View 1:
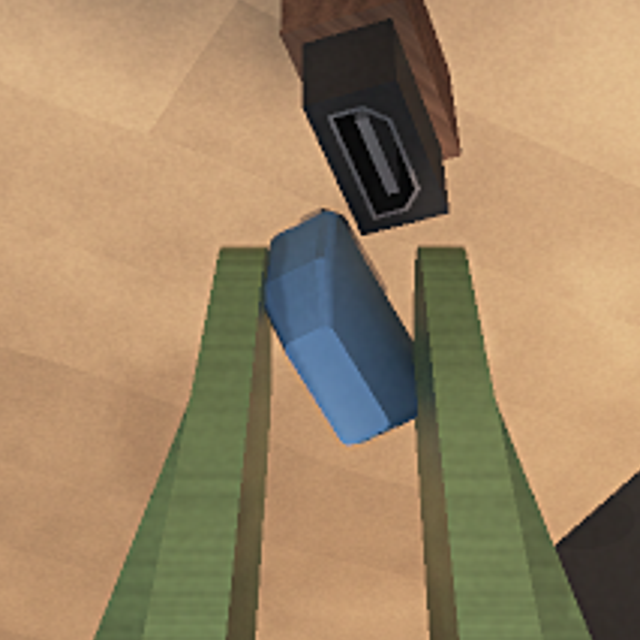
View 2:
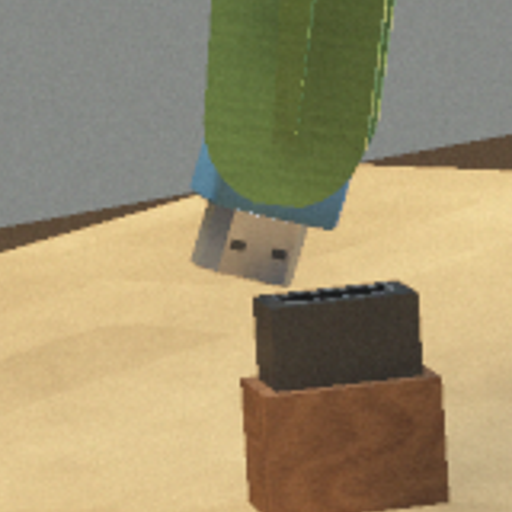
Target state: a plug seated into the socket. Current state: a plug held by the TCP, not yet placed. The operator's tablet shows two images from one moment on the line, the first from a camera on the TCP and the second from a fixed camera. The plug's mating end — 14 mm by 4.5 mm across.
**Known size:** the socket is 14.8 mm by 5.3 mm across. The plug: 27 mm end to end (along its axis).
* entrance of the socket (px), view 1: (378, 161)
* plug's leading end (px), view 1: (348, 259)
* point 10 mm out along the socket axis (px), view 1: (382, 227)
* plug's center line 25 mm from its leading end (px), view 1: (337, 377)
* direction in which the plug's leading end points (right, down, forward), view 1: [0.04, -0.30, 0.95]
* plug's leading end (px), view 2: (242, 276)
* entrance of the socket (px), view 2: (335, 294)
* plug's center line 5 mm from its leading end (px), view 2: (253, 240)
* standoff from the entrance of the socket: 0.23 cm
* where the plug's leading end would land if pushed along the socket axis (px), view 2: (244, 294)
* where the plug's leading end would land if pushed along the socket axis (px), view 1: (347, 244)
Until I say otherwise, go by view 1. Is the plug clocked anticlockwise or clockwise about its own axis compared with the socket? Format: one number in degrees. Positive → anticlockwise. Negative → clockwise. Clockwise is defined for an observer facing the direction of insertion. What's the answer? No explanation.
10
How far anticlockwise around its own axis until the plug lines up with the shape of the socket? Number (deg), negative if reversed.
-10
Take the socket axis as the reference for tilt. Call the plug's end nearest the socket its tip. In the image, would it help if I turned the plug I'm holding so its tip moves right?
No
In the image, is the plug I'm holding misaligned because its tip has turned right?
Yes
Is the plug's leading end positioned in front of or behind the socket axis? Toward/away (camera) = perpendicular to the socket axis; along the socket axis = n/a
behind
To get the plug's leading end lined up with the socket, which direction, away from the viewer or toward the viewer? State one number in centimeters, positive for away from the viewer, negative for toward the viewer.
-1.21
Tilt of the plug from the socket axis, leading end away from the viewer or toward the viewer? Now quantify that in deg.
away, 20°
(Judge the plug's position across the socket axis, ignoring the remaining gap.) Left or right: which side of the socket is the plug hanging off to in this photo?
left
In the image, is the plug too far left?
Yes
